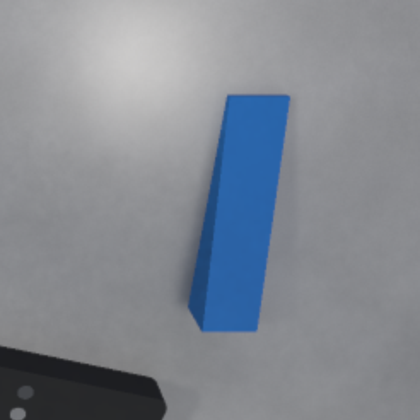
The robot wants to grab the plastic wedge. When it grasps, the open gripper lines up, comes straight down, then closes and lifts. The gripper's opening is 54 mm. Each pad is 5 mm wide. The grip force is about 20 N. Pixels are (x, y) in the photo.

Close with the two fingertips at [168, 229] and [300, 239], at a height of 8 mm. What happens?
It's held firmly, and lifts cleanly.
